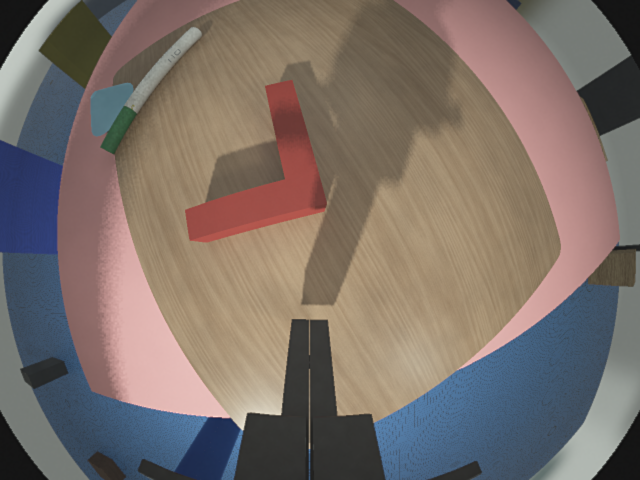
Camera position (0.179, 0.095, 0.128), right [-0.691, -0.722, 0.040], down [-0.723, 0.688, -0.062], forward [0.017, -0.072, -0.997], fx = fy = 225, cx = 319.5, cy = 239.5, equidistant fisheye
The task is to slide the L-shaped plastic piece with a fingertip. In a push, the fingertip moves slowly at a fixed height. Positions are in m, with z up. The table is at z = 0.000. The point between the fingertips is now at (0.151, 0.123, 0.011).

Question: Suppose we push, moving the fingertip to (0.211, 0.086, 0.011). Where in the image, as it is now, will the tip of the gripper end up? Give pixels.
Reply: (281, 199)

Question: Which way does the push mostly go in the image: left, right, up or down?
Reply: up

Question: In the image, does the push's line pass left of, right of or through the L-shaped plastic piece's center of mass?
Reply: Through it

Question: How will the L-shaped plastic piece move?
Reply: It slides along with almost no turn.

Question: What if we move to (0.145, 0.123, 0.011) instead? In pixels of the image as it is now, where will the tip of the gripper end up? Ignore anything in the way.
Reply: (317, 333)

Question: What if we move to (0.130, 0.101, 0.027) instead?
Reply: (372, 334)
